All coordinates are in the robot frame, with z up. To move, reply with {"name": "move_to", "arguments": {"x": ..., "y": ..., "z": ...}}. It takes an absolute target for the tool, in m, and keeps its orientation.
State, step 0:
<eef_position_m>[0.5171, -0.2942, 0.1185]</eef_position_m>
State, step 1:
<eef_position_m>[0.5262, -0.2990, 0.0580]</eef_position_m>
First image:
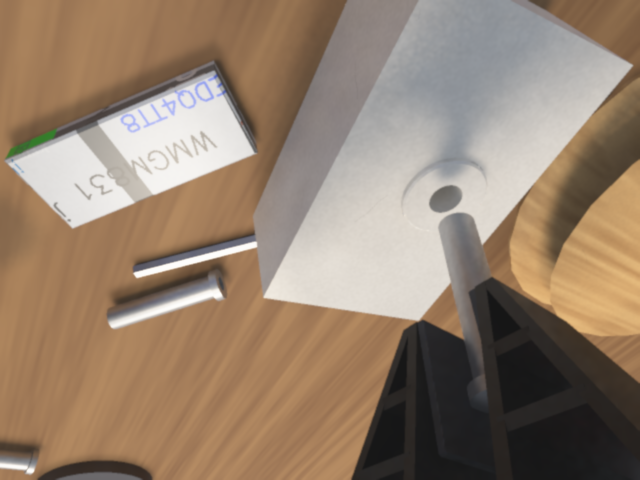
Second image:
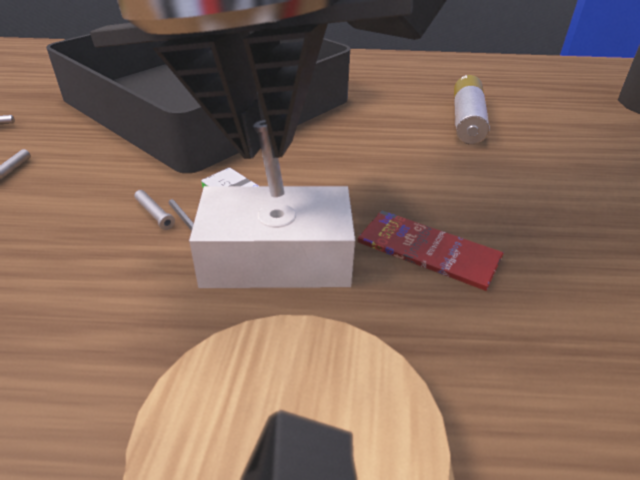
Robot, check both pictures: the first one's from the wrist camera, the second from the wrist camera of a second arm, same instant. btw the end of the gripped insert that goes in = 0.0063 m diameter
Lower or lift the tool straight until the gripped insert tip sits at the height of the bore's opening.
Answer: {"name": "move_to", "arguments": {"x": 0.5262, "y": -0.2990, "z": 0.0491}}
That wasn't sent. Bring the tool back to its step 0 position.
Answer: {"name": "move_to", "arguments": {"x": 0.5171, "y": -0.2942, "z": 0.1185}}
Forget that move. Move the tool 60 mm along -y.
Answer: {"name": "move_to", "arguments": {"x": 0.5262, "y": -0.3590, "z": 0.0580}}
